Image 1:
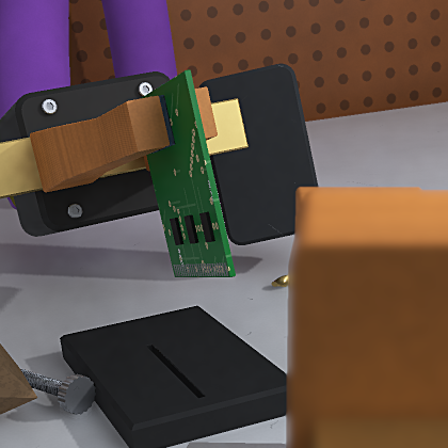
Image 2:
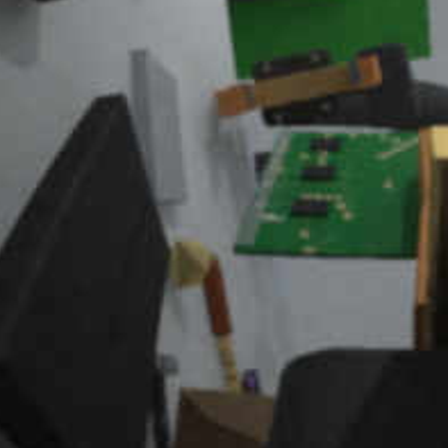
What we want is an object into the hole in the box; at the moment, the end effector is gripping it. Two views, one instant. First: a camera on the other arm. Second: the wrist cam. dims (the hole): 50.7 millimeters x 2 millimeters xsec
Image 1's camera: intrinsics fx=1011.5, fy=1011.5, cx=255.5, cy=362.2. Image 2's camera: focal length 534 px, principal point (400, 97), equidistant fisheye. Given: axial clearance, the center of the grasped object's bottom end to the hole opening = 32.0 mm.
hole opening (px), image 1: (173, 368)
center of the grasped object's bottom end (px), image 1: (202, 276)
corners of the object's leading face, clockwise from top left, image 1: (175, 277), (180, 276), (235, 276), (229, 277)
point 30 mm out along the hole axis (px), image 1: (161, 276)
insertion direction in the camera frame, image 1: [0.09, 0.92, 0.37]
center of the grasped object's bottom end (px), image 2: (259, 183)
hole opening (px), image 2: (130, 263)
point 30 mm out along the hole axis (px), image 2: (257, 249)
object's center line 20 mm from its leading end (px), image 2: (343, 185)
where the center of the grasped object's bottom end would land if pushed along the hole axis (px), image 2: (132, 198)
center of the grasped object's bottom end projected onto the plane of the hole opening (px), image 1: (214, 379)
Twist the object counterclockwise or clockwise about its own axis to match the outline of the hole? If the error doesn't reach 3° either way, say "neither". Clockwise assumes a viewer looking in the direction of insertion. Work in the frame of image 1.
neither
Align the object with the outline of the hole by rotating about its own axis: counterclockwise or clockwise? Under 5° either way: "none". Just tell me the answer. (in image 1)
none
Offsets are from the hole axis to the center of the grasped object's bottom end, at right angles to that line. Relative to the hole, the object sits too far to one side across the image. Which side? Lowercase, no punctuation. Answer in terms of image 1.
right
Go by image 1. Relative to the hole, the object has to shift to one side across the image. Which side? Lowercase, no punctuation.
left
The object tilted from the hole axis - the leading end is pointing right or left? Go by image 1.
right
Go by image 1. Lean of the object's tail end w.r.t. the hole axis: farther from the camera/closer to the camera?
farther
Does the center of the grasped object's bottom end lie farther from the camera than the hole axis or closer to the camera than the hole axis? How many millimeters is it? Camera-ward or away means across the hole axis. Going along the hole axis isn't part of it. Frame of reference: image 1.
12.2 mm closer
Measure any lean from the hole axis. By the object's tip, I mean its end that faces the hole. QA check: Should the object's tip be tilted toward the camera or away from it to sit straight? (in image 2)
The tip should be tilted 10° toward the camera.
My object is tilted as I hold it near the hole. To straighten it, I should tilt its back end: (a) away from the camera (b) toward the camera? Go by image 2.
a
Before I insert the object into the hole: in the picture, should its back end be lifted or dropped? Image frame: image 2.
Lifted
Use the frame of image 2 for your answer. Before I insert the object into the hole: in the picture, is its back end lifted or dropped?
Dropped
